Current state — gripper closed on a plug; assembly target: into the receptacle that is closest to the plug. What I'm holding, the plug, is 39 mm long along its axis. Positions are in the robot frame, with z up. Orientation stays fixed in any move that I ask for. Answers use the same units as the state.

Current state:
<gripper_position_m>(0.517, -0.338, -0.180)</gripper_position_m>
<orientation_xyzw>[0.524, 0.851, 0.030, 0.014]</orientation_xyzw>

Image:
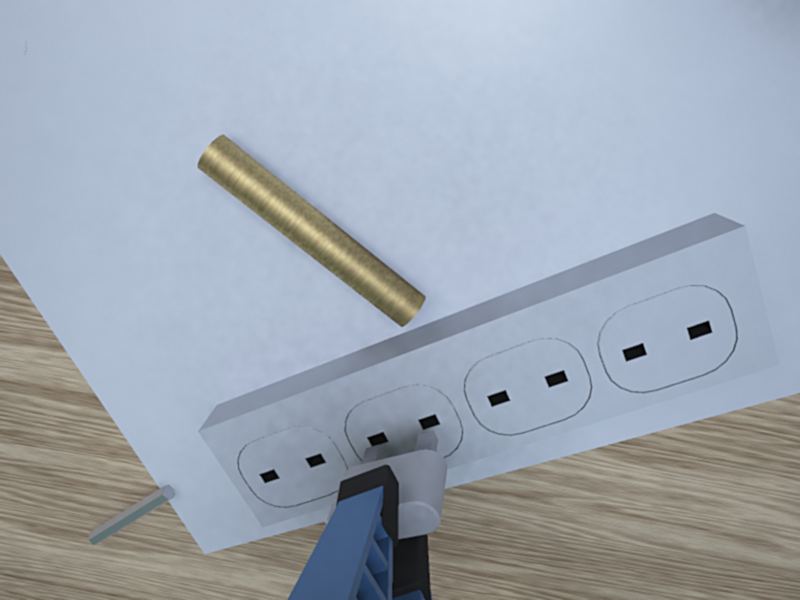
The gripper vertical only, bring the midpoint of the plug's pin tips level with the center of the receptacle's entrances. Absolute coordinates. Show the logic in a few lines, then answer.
Now at (0.517, -0.338, -0.180)
Move by (0.000, 0.000, -0.008)
x: 0.517 + 0.000 = 0.517
y: -0.338 + 0.000 = -0.338
z: -0.180 - 0.008 = -0.188
=> (0.517, -0.338, -0.188)
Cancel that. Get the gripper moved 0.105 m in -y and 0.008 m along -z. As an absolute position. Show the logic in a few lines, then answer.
Now at (0.517, -0.338, -0.180)
Move by (0.000, -0.105, -0.008)
x: 0.517 + 0.000 = 0.517
y: -0.338 - 0.105 = -0.443
z: -0.180 - 0.008 = -0.188
=> (0.517, -0.443, -0.188)
